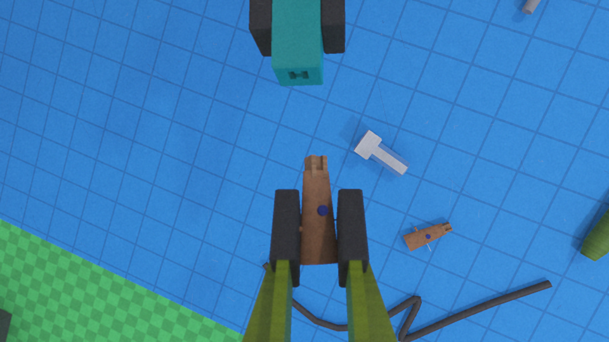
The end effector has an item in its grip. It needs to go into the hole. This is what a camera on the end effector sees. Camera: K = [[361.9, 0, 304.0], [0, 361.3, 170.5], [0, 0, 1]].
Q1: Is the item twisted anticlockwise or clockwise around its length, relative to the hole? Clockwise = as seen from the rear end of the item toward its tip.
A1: Clockwise
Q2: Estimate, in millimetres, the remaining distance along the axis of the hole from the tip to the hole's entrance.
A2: 27.8 mm
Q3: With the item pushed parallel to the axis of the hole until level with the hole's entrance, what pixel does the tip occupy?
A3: [315, 84]
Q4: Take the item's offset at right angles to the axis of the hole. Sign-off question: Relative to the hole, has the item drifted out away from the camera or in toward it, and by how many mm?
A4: Out away from the camera, 9.4 mm
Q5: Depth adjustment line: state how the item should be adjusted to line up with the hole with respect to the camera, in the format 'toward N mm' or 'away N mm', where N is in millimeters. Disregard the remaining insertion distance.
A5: toward 9.4 mm
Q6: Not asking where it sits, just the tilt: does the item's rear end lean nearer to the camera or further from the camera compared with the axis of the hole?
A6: Nearer
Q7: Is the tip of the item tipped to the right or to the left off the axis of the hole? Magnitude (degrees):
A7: 2 degrees left
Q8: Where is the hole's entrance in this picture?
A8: [298, 75]
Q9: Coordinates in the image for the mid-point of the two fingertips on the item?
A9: [318, 206]
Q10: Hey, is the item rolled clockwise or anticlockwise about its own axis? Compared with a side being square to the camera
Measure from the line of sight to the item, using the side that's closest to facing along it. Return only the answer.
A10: Clockwise
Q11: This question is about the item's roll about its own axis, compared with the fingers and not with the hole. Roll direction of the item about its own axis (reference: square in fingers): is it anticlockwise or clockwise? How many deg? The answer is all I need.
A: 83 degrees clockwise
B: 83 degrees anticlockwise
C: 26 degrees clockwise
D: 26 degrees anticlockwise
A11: C
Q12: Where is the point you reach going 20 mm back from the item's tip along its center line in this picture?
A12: [317, 210]
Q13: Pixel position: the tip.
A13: [315, 156]
